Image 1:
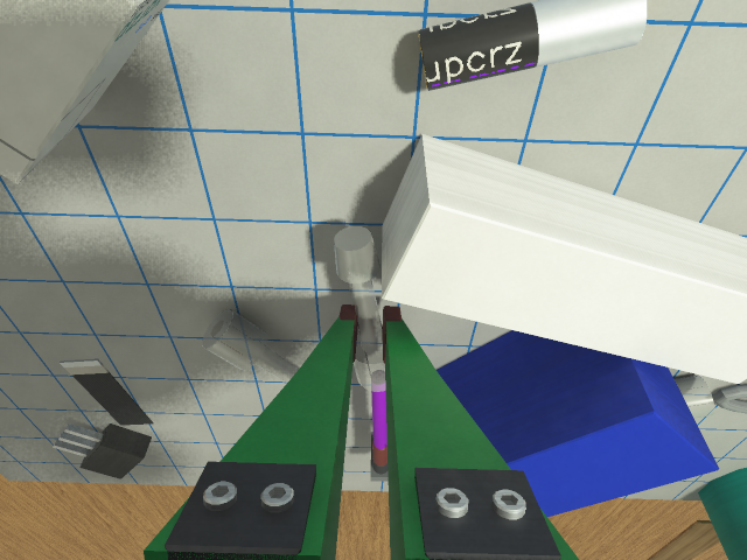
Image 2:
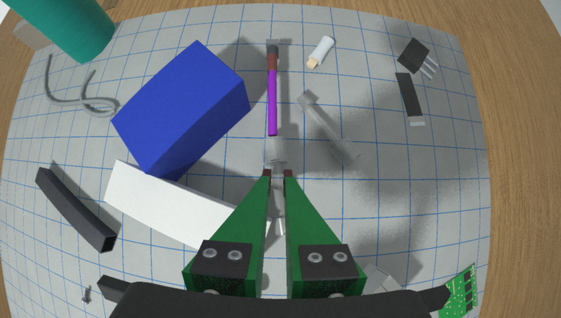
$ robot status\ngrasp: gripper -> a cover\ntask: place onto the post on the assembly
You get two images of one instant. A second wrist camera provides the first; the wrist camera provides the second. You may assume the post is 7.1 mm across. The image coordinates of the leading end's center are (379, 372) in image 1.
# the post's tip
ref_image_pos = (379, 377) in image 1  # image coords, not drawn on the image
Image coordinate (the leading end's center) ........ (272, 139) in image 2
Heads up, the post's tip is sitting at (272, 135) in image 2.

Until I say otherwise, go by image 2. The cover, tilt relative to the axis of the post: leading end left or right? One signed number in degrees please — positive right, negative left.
-5.9
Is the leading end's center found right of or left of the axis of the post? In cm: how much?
right, 0.01 cm
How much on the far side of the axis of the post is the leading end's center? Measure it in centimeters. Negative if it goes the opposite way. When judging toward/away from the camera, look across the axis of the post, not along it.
0.02
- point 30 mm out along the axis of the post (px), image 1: (378, 330)
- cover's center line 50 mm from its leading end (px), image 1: (362, 285)
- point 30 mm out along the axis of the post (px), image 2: (273, 175)
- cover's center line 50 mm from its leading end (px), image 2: (280, 206)
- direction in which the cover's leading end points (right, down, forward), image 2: [-0.12, -0.97, 0.19]
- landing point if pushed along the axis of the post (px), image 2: (272, 135)
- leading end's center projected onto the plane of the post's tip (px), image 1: (379, 376)
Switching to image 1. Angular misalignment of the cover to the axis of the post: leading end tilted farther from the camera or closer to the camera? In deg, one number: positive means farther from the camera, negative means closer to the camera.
-0.2
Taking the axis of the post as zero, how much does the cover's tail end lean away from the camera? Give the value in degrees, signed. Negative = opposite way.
0.2
